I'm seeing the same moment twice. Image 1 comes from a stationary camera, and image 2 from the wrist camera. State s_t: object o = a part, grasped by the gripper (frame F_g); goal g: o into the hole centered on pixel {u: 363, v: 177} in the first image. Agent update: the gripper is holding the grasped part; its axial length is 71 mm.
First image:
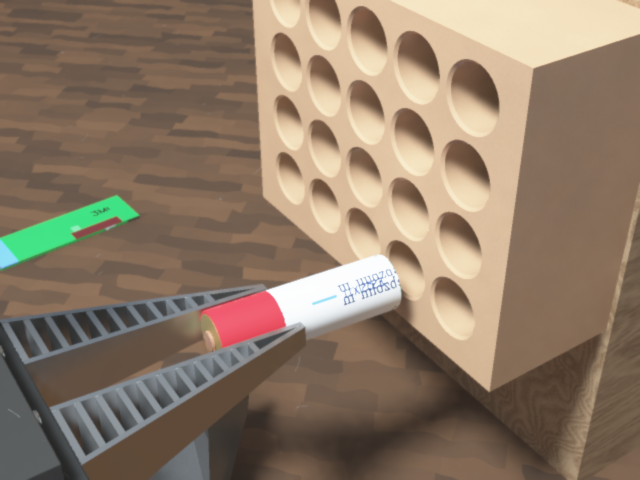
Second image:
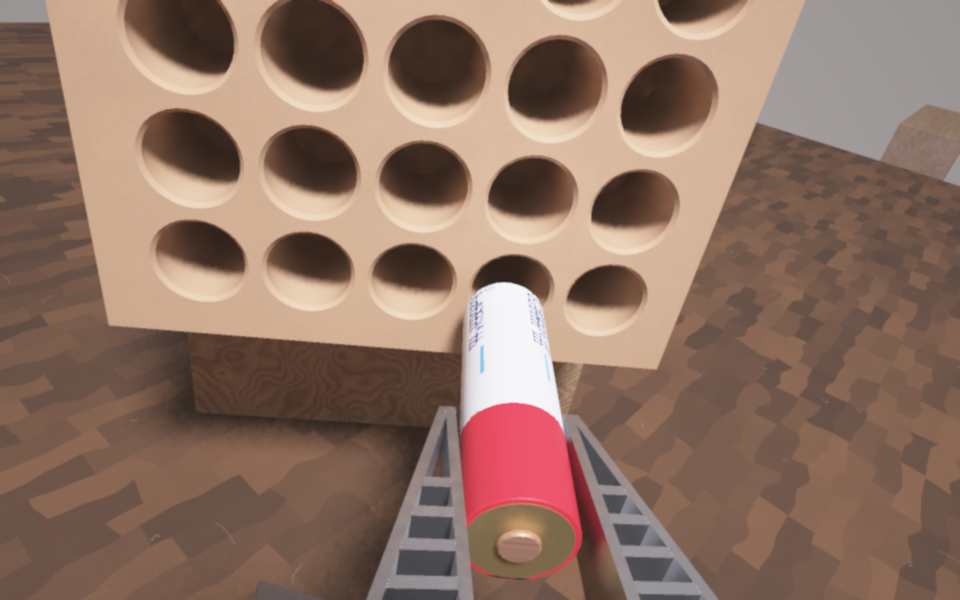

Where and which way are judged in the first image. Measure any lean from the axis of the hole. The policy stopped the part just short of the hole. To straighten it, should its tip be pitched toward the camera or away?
Its tip should be pitched away from the camera.
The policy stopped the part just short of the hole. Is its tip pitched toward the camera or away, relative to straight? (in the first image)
Its tip is pitched toward the camera.
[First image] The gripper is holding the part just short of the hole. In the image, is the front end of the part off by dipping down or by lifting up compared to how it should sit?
down
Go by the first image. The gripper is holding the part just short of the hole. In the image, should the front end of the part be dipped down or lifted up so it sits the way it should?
up
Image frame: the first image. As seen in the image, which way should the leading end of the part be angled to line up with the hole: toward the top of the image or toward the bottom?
top
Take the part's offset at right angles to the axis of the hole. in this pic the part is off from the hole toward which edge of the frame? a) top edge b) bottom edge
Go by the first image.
b
